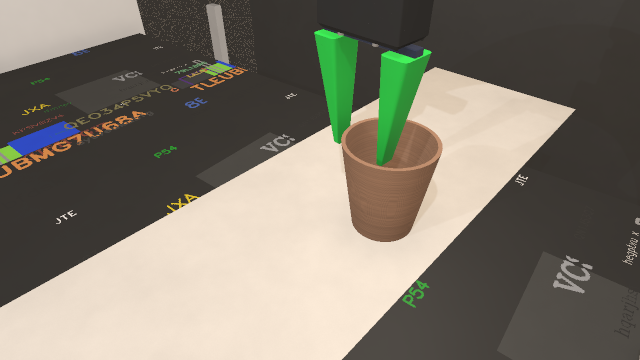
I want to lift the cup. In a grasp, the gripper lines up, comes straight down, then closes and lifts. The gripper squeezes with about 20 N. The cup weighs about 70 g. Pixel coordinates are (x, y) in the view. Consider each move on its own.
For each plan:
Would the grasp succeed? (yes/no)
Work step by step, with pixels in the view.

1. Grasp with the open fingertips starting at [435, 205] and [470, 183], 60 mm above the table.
Way in: clear.
Between the pads: nothing. They close 7 mm to the side of it.
Answer: no

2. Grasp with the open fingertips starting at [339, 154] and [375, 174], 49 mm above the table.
Way in: clear.
The fingers overlap it by 41 mm from their tips.
Width at the pads: 9 mm
Once gripped, the pads press on it about 10° from head-on.
Weight: about 70 g
Center of mass: [385, 186], 37 mm horizontally from the middle of where it's gripped
The pads can hold that.
Answer: yes

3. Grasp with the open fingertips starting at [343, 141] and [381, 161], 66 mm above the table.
Way in: clear.
The fingers overlap it by 23 mm from their tips.
Width at the pads: 6 mm
Once gripped, the pads press on it head-on.
Weight: about 70 g
Center of mass: [385, 186], 38 mm horizontally from the middle of where it's gripped
The pads can hold that.
Answer: yes

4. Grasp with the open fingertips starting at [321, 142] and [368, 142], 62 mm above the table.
Way in: a finger hits the cup at [373, 117].
Answer: no

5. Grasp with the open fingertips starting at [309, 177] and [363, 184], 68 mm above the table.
Way in: a finger hits the cup at [364, 165].
Answer: no
